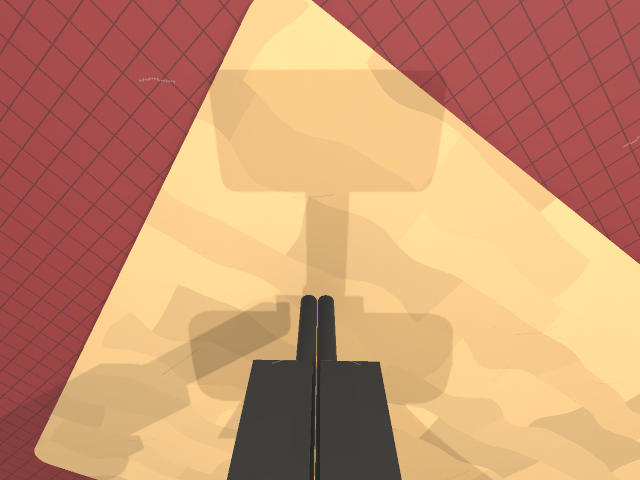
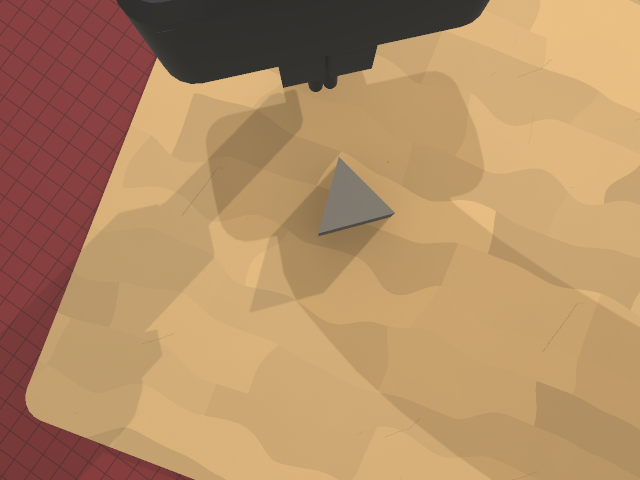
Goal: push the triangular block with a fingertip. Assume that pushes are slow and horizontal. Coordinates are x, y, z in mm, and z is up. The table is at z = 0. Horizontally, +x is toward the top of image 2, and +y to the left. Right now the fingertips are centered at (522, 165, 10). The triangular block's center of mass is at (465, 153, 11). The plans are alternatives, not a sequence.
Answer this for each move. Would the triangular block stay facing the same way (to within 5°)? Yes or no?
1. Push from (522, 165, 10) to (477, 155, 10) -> Yes
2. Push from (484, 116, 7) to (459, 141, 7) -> No
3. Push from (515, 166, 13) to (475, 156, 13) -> Yes
